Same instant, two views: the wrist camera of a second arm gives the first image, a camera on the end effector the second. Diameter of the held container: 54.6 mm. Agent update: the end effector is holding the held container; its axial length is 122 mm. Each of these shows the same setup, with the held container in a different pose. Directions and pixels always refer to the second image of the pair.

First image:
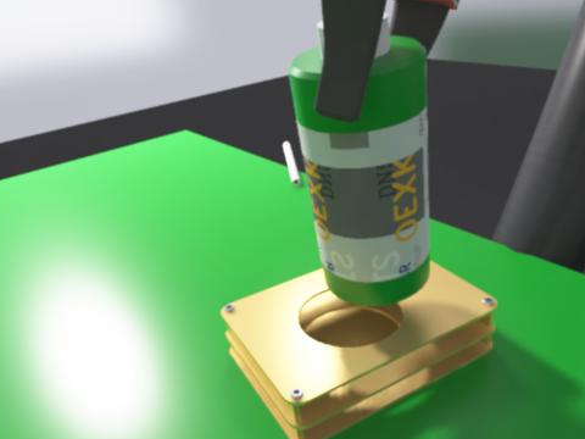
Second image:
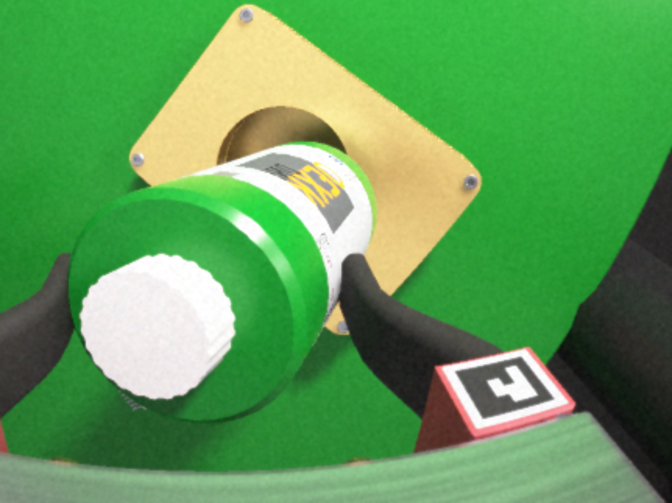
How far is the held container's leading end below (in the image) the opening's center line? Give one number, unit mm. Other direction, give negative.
11.6
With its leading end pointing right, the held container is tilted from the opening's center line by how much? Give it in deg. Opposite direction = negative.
6
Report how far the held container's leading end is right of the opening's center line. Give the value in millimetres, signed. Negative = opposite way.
12.5

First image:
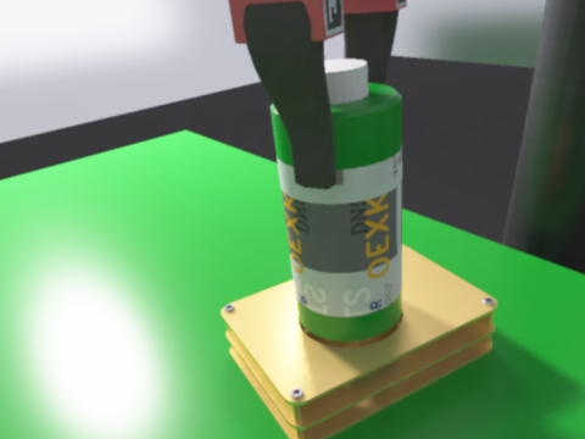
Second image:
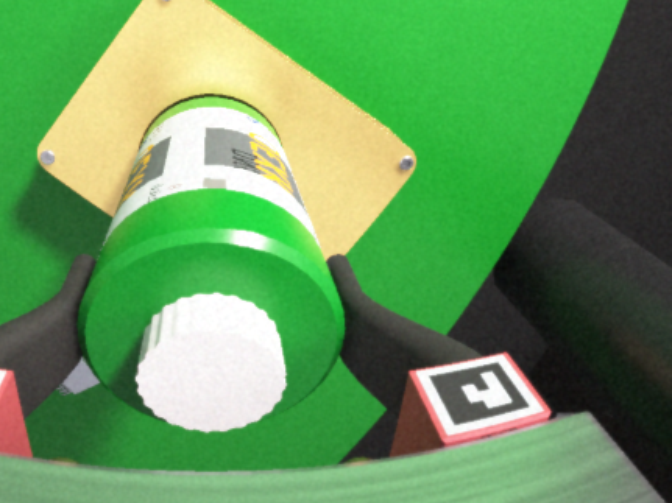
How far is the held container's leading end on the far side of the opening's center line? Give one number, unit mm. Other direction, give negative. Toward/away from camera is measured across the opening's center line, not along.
0.0
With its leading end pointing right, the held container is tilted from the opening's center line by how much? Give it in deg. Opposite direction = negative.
0
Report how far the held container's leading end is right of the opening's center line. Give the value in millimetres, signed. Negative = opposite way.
0.1
